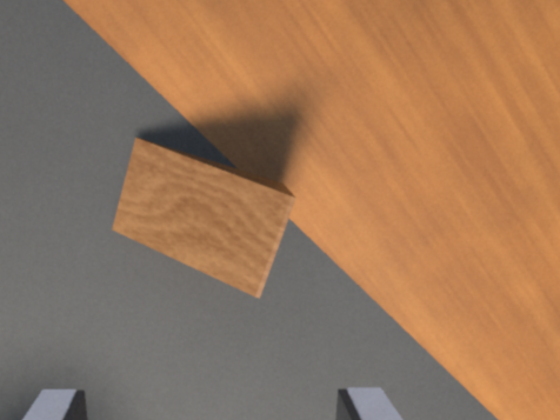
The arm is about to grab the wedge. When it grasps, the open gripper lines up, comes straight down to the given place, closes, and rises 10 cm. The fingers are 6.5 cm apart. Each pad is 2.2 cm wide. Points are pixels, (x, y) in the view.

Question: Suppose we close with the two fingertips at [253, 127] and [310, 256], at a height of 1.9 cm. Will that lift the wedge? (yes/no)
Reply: no
